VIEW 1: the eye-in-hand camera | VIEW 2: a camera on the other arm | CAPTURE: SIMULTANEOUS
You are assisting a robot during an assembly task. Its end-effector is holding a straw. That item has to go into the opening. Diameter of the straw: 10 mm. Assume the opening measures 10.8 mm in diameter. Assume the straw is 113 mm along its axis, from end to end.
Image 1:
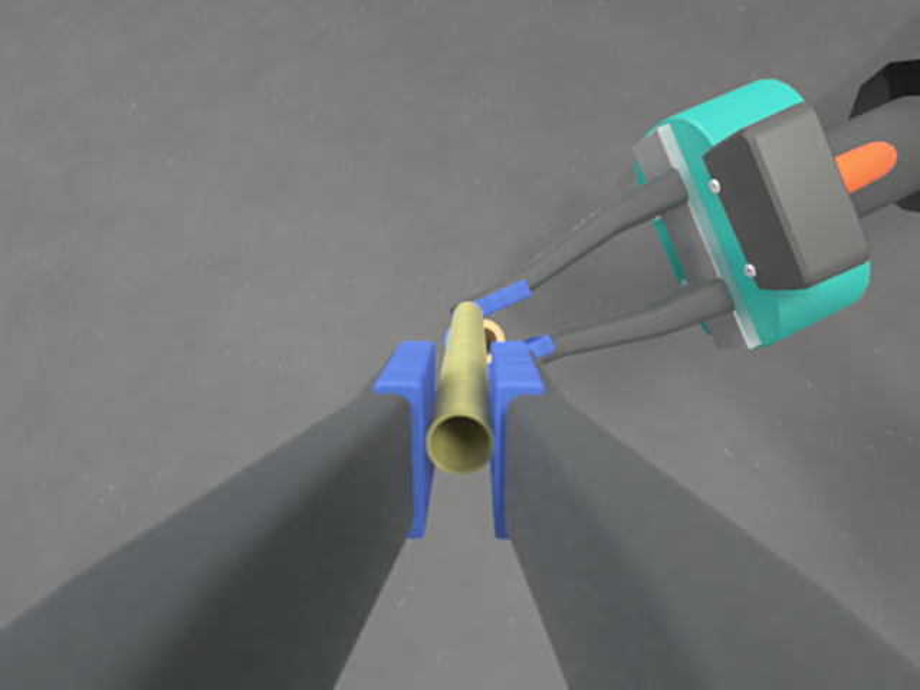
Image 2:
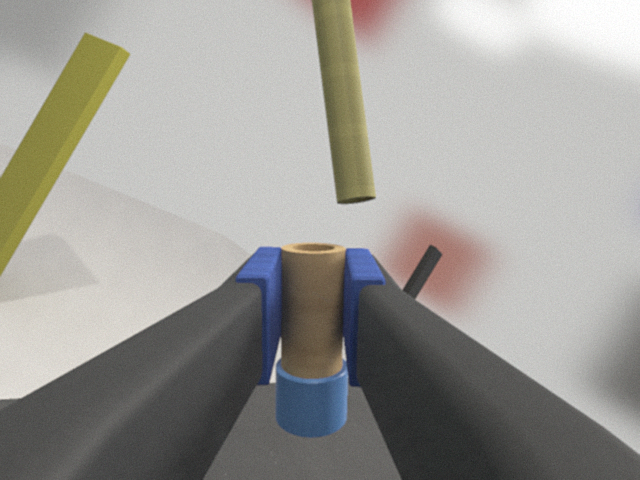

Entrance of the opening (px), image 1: [482, 341]
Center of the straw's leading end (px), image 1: [468, 316]
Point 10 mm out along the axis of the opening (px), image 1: [487, 341]
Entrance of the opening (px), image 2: [313, 247]
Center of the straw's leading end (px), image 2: [356, 200]
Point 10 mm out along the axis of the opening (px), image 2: [313, 207]
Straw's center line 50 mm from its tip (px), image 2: [332, 12]
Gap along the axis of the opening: 11.8 mm
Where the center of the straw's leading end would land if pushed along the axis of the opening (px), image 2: [355, 246]
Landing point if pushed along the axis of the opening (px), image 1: [463, 317]

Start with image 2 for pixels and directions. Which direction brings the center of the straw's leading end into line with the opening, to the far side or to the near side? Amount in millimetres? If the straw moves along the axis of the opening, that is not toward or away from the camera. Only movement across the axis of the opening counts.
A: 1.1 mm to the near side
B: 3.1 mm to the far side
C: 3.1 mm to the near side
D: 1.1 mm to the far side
C

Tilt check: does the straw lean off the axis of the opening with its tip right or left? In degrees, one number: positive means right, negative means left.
8.3

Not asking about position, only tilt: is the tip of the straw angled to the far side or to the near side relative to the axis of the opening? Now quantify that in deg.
Near side, 12.5 degrees

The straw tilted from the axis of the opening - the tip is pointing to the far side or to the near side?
Near side
